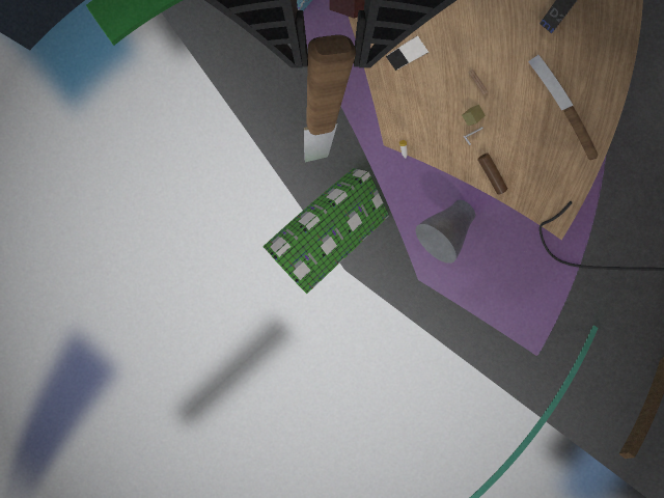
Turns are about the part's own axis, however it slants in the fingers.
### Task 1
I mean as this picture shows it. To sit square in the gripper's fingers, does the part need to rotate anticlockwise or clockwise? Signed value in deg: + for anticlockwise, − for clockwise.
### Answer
-14.6
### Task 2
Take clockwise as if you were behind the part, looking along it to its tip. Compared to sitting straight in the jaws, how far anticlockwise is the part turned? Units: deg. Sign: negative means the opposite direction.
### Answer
14.6
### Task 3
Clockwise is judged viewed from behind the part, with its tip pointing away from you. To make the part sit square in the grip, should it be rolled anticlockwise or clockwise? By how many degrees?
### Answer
14.6° clockwise
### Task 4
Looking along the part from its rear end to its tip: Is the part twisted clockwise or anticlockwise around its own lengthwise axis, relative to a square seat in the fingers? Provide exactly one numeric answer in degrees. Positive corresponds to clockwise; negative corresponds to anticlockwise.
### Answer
-14.6
